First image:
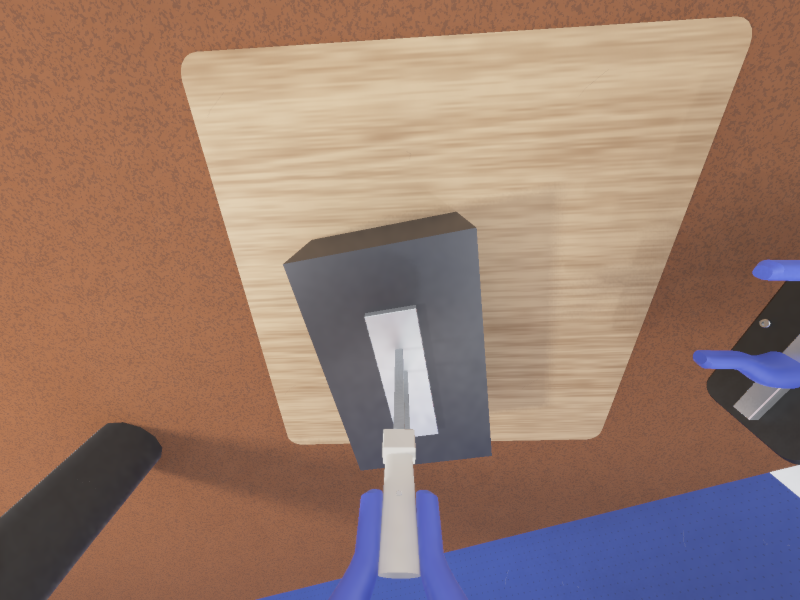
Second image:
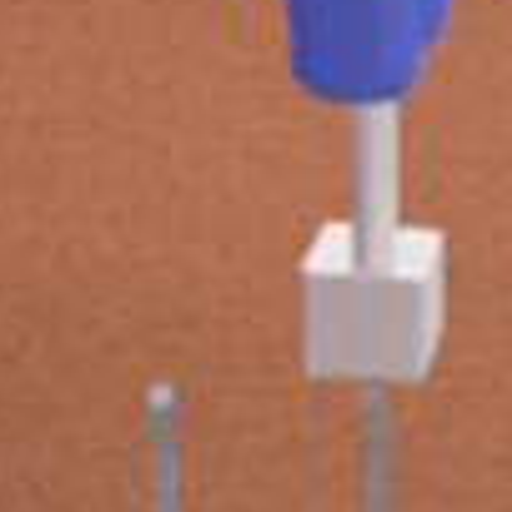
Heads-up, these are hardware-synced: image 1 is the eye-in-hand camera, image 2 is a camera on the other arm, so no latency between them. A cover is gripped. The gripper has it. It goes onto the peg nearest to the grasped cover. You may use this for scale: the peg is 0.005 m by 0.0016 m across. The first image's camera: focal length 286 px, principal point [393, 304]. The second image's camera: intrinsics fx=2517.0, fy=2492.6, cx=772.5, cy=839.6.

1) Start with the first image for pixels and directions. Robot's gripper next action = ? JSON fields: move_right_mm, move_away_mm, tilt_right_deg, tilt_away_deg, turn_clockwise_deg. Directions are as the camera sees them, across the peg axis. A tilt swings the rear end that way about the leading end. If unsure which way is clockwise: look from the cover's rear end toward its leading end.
{"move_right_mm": 0.1, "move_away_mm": 0.0, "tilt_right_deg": 0, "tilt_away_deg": 0, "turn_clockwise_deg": -10}
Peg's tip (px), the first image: [399, 429]
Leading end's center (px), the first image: [398, 436]
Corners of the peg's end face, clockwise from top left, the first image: [393, 428], [404, 427], [404, 429], [394, 431]
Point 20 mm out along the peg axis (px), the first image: [399, 471]
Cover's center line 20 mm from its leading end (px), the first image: [399, 481]
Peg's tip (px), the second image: [373, 397]
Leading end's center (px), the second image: [374, 353]
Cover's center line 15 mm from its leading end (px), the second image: [373, 186]
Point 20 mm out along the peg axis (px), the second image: [373, 176]
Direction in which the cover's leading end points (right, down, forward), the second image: [-0.08, 0.86, 0.51]
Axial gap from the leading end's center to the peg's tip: 0.0041 m
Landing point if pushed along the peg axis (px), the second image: [373, 397]
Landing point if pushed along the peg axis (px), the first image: [398, 429]
